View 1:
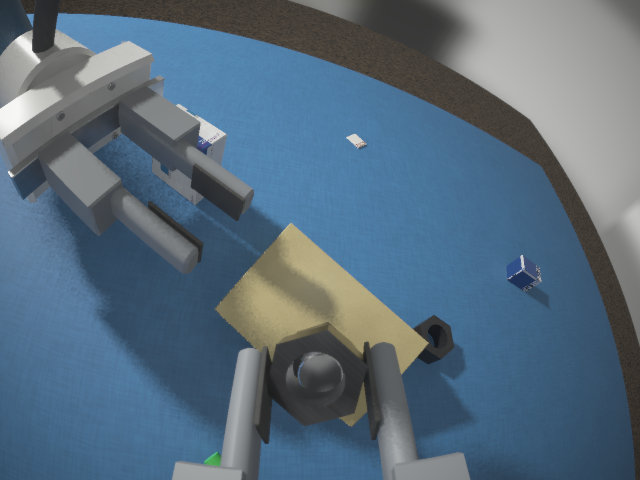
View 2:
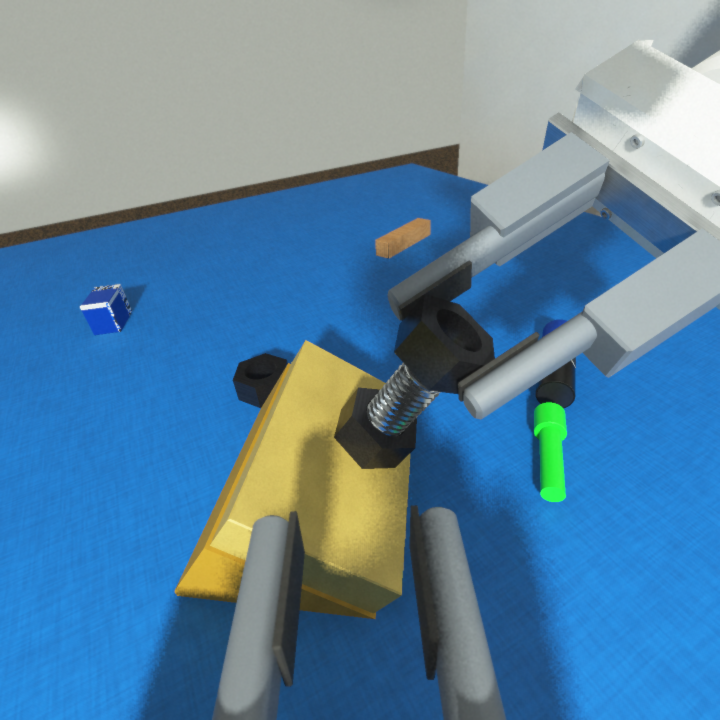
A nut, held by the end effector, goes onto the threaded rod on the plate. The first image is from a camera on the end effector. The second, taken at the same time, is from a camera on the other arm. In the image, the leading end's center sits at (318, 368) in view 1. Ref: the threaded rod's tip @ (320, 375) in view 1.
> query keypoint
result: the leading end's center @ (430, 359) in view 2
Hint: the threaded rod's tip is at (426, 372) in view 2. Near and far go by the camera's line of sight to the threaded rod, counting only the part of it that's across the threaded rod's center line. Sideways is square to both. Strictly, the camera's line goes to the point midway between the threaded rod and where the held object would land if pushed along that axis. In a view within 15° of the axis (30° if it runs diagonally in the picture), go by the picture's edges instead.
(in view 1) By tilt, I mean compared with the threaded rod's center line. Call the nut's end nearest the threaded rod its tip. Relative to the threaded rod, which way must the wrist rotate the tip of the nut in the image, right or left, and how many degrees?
Left, 3 degrees
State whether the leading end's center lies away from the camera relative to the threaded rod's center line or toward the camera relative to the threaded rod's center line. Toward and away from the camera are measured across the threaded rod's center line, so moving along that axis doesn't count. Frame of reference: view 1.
Toward
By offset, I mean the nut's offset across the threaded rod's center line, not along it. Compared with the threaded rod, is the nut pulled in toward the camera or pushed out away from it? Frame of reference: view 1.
Pulled in
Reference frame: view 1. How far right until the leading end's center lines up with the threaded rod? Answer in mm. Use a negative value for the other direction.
+0.9
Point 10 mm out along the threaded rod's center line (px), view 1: (320, 382)
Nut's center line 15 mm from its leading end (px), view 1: (316, 378)
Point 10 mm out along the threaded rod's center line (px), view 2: (440, 356)
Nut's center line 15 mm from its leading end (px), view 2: (455, 333)
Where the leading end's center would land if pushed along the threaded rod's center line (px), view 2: (417, 374)
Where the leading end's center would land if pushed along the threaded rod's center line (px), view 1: (319, 362)
